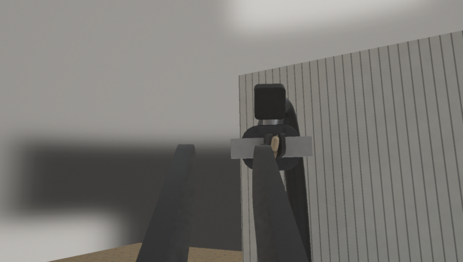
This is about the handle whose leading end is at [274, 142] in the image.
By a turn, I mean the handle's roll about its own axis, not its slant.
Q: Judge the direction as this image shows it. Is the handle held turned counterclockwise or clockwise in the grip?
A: clockwise
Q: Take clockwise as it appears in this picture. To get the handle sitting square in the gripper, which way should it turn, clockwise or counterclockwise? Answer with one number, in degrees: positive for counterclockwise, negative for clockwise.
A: 12
